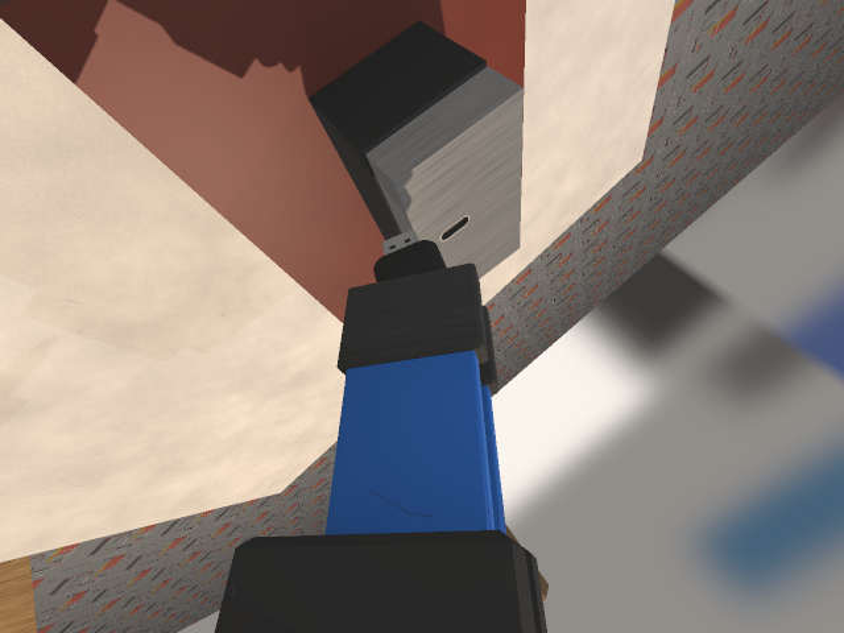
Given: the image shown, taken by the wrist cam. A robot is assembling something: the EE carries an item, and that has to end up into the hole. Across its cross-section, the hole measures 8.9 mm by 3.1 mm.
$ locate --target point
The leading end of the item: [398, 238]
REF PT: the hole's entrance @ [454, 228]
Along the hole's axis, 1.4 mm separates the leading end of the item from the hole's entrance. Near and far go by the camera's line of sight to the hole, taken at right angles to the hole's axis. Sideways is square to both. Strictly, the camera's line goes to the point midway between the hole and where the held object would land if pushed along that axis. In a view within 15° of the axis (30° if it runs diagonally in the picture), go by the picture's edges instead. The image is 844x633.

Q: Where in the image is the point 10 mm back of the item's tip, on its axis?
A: [408, 267]
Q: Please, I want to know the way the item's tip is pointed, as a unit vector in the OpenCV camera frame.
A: [-0.25, -0.75, 0.61]
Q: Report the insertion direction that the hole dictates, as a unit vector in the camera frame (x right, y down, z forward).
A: [-0.57, -0.70, 0.44]
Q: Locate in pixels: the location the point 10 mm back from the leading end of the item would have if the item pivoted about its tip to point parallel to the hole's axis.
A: [423, 266]
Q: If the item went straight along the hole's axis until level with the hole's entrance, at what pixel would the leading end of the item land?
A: [395, 235]
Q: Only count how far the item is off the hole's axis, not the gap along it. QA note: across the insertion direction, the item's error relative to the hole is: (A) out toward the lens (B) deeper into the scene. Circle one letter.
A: A
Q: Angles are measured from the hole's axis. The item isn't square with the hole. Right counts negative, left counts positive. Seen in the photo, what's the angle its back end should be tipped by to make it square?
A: -14°
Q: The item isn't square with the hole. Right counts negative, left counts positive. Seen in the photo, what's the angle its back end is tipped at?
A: 14°
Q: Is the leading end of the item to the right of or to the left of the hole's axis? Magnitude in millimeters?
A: left, 11.5 mm
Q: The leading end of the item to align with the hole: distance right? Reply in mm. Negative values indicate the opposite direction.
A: 11.5
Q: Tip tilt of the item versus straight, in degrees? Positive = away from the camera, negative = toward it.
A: +16°
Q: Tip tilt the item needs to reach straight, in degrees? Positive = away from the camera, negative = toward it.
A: -16°
